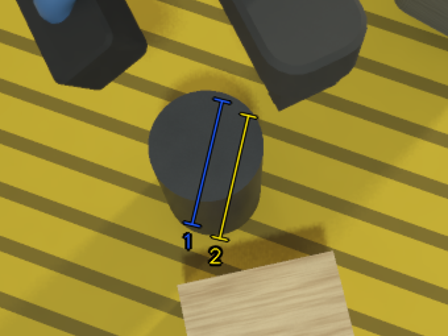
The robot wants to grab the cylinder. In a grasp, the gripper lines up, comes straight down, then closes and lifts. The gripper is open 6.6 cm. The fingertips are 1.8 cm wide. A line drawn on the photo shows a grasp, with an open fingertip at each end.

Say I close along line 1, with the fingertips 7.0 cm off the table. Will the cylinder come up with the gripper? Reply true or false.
true
